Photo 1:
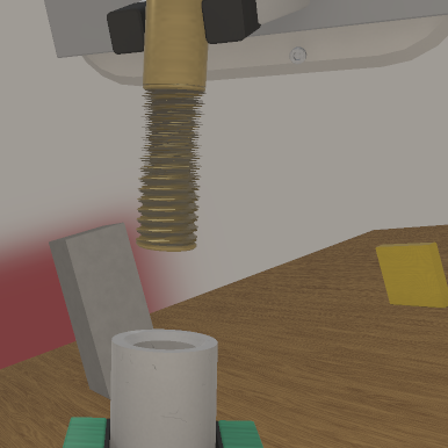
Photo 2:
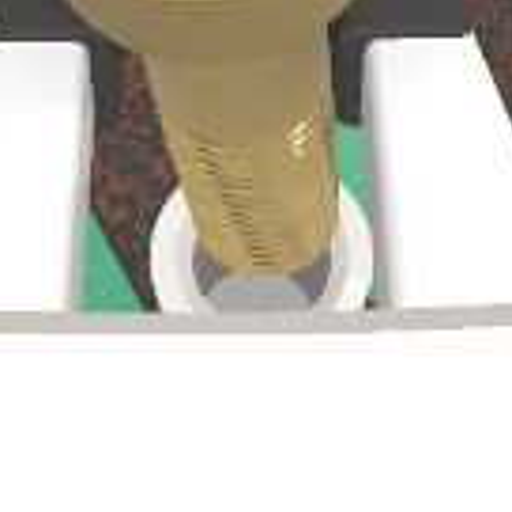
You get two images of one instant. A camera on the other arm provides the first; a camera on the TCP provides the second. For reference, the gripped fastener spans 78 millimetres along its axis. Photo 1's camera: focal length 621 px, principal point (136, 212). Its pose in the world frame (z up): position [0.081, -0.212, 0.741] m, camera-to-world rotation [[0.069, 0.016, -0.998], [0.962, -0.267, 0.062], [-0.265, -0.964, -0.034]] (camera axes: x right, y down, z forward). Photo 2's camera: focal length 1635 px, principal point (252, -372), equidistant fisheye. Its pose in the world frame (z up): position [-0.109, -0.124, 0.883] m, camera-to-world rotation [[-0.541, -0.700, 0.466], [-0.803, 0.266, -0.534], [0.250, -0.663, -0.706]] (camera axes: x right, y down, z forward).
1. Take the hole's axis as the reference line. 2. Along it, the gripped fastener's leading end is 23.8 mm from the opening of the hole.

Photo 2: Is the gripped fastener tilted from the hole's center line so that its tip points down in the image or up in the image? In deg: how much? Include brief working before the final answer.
Tip at (266, 210)
30 mm back along its center line: (247, 103)
If it were straight, that would be at (272, 130)
The difference has a component of 27.7 px up in the image
At about 10.62 px/mm, that's 27.7 / 10.62 = 2.6 mm
Its tail end leans asin(2.6 / 30) = 5° that way, so its tip points down in the image
Final answer: 5 deg down
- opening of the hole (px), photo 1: (164, 339)
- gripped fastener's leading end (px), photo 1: (166, 246)
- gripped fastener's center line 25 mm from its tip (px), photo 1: (171, 146)
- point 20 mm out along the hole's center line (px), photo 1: (166, 261)
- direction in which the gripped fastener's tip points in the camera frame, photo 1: [-0.04, 0.99, 0.13]
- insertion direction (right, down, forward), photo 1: [-0.02, 1.00, 0.01]
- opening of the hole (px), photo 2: (261, 257)
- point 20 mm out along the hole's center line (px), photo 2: (265, 218)
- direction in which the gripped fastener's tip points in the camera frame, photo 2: [0.06, 0.63, 0.78]
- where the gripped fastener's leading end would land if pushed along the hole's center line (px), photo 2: (262, 256)
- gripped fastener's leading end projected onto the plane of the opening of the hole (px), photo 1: (164, 340)
